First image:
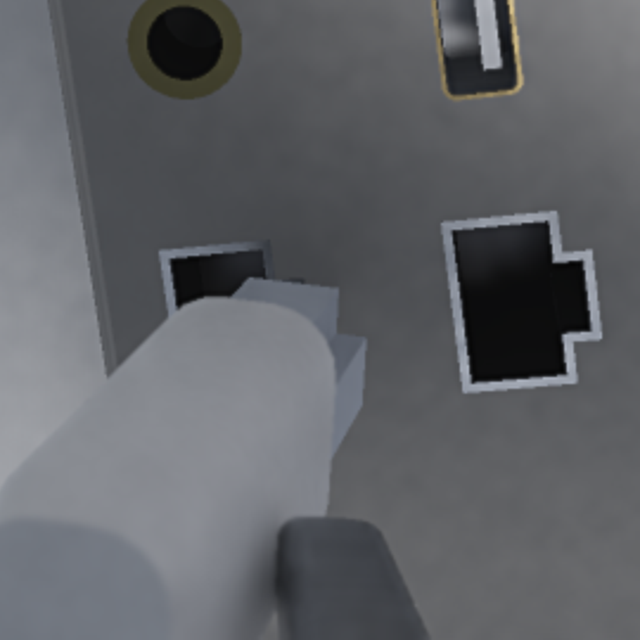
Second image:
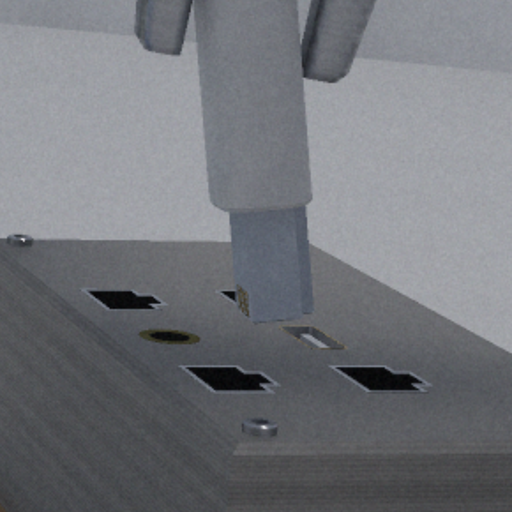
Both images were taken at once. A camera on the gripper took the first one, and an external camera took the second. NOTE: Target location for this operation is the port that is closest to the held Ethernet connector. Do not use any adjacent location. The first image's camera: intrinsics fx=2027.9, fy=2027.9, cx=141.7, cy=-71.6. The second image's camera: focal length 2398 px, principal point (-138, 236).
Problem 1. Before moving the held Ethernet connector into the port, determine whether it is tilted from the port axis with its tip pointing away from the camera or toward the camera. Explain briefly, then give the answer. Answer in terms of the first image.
Tip at (290, 360)
30 mm back along its center line: (183, 505)
If it were straight, that would be at (259, 554)
The difference has a component of 27.7 px toward the camera
At about 15.89 px/mm, that's 27.7 / 15.89 = 1.7 mm
Its rear end leans asin(1.7 / 30) = 3° that way, so its tip points away from the camera
=> away
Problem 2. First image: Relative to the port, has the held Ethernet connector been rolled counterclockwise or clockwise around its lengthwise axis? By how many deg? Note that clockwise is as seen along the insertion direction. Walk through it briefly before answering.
Across its tip, its midline runs from (231, 352) to (349, 368)
Matched to the port, that would run from (231, 362) to (349, 357)
So it's rolled about 10° clockwise
=> clockwise, 10°
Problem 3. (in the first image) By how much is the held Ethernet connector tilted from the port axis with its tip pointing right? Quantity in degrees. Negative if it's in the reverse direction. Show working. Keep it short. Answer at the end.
Tip at (290, 360)
30 mm back along its center line: (183, 505)
If it were straight, that would be at (259, 554)
The difference has a component of 84.1 px left
At about 17.22 px/mm, that's 84.1 / 17.22 = 4.9 mm
Its rear end leans asin(4.9 / 30) = 9° that way, so its tip points right
=> 9
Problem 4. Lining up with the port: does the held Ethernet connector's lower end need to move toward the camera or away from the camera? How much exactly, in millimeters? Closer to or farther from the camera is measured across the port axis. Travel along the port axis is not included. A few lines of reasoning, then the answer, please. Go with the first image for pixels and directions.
The first image: tip at (290, 360), port at (226, 329)
The second image: tip at (269, 315), port at (225, 379)
Let g be the gap along the axis, d the offset away from the first image's camera, and s the offset to the right in the first image
s ≈ 5.1 mm
In the first image it looks 1.0 mm out along the axis: 0.37 g + 0.93 d - 0.04 s = 1.0
In the second image it looks 9.1 mm out along the axis: 0.97 g - 0.25 d + 0.01 s = 9.1
Solving: g = 8.8 mm, d = -2.2 mm
=> away, 2.2 mm
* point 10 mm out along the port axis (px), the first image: (214, 379)
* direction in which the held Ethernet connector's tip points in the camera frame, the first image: [0.28, -0.08, 0.96]
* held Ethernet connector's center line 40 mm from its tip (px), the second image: (245, 15)
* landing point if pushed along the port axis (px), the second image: (263, 378)
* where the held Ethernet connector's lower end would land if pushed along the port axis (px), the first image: (296, 317)
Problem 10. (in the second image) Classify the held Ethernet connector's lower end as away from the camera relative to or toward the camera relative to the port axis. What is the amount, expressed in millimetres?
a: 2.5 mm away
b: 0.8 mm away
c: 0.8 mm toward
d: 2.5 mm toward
a
